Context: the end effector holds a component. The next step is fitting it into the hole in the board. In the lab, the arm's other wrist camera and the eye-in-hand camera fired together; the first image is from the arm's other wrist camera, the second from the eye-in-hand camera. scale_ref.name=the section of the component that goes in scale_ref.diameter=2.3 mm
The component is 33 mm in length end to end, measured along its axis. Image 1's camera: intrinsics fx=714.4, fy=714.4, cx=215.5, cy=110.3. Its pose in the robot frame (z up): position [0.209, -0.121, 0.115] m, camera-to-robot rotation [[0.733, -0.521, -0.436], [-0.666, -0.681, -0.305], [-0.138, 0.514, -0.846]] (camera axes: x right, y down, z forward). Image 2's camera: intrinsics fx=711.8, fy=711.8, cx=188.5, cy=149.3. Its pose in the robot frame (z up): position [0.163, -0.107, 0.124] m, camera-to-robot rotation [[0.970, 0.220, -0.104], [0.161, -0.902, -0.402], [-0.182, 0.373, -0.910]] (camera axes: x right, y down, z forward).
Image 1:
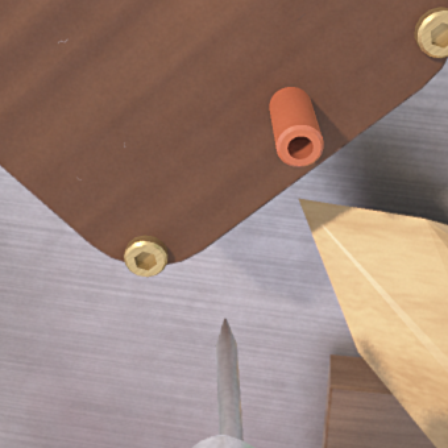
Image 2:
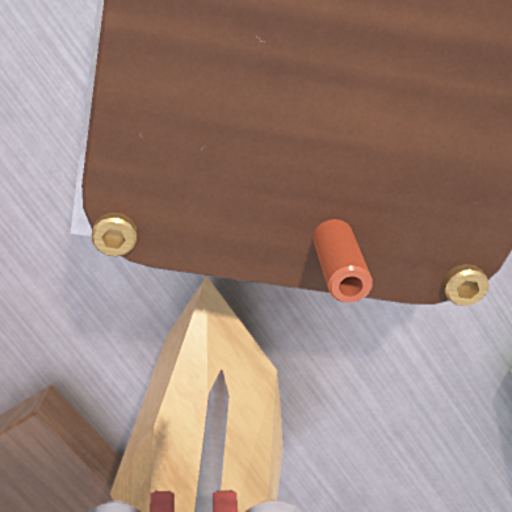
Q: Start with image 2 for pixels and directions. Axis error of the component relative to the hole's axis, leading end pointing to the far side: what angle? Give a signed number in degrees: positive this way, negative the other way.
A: -6
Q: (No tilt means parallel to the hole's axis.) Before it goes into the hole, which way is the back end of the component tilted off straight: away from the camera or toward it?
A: The back end is tilted 6° away from the camera.
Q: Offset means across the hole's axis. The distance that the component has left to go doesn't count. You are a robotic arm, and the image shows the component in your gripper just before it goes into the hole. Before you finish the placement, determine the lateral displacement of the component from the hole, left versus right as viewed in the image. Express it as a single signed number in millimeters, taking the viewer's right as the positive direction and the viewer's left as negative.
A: -17.0 mm
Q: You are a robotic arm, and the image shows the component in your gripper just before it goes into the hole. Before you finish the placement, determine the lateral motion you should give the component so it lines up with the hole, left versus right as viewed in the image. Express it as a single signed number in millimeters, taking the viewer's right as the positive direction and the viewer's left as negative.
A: +17.0 mm
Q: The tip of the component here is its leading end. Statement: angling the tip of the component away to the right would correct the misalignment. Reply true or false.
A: false
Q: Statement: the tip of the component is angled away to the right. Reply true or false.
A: true
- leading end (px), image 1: (225,319)
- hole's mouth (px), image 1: (300,147)
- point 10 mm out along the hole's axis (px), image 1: (310,190)
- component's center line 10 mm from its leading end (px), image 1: (229,401)
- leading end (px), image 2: (221,370)
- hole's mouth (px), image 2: (350,286)
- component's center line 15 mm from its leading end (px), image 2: (208,496)
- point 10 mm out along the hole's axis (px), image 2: (369,337)
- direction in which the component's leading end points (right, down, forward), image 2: [0.12, -0.53, 0.84]
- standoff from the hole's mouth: 13.0 mm
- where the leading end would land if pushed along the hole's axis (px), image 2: (217,300)
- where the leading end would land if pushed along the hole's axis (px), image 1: (223,250)
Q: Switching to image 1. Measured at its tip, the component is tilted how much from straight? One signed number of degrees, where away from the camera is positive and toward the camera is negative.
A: -11°
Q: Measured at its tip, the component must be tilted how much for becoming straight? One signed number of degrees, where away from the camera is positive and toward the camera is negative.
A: +11°
